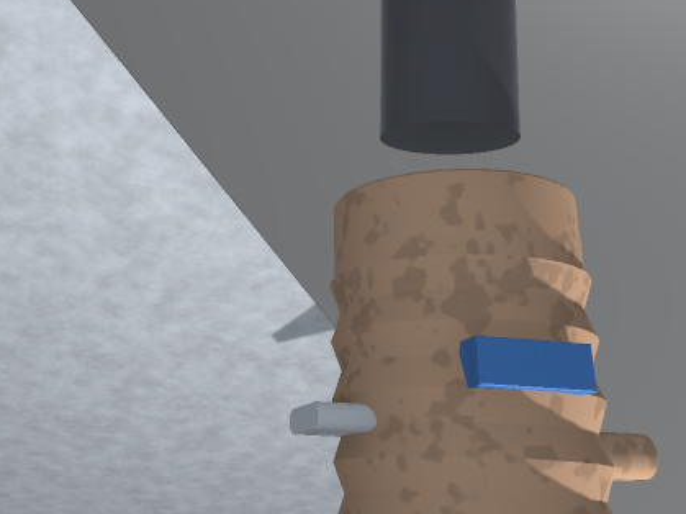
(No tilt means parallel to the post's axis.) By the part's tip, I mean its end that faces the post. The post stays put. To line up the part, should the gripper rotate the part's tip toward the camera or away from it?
Rotate the tip 7° toward the camera.
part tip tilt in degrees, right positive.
-3
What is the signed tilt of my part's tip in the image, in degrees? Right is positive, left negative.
-3°
